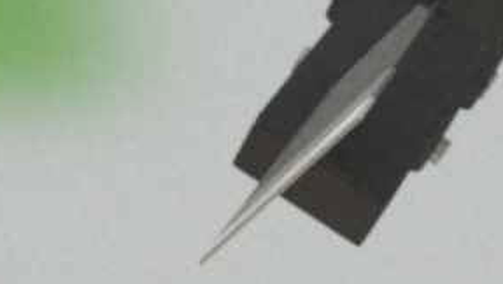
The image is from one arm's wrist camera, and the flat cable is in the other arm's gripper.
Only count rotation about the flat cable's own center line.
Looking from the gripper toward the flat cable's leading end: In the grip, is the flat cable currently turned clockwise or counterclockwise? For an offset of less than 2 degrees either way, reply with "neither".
counterclockwise
